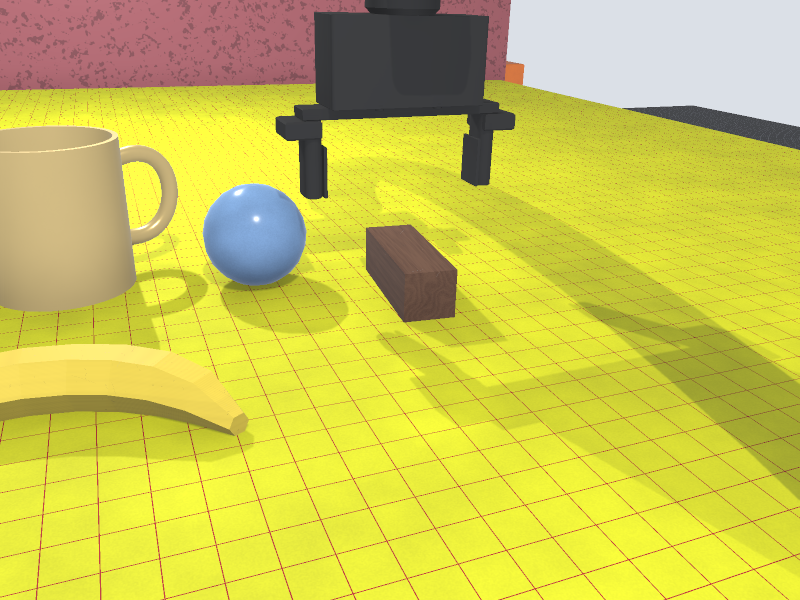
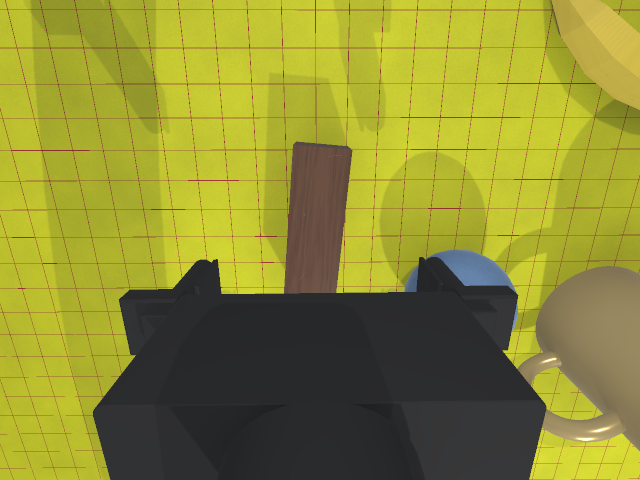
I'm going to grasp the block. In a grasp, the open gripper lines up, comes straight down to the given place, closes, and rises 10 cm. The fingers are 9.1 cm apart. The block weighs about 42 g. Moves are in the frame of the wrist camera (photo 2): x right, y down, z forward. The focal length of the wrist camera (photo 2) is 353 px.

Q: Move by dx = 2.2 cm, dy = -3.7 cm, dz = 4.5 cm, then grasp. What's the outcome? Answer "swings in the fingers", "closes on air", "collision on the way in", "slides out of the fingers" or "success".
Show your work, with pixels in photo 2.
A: Open fingertips: [278, 207] and [432, 206]
Their height above the table: 0.6 cm
Way in: clear.
The fingers overlap it by 2.3 cm from their tips.
Width at the pads: 2.9 cm
Once gripped, the pads press on it head-on.
Weight: about 42 g
Center of mass: [315, 220], 0.6 cm horizontally from the middle of where it's gripped
The pads can hold that.
Answer: success
